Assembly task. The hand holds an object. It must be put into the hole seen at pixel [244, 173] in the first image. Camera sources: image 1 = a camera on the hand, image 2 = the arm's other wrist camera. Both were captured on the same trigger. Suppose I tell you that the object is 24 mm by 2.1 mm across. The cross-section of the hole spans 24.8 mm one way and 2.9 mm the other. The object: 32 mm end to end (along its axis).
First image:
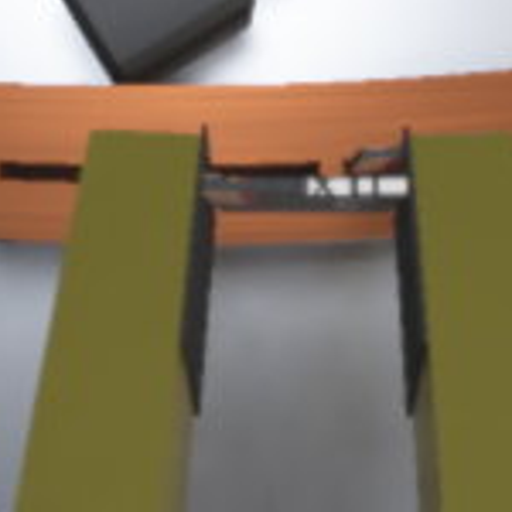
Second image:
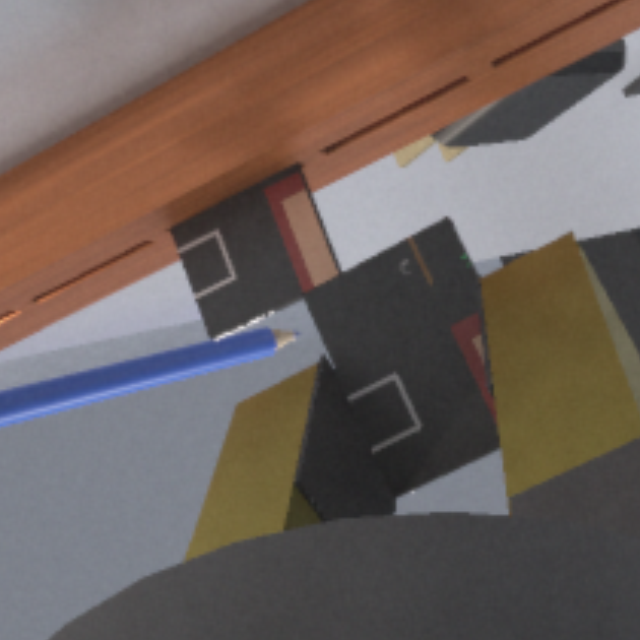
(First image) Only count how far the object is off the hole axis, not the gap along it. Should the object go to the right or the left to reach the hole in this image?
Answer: The left

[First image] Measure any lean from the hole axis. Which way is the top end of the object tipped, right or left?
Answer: It's tipped left.

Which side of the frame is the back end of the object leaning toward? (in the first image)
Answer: Left

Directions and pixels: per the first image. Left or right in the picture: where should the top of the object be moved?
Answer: Right

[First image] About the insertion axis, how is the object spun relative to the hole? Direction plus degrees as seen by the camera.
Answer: CW 3°

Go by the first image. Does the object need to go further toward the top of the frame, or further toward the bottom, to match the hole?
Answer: Further toward the top

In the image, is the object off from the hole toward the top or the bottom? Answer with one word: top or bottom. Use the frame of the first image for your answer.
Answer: bottom

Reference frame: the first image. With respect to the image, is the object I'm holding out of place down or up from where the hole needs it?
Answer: down
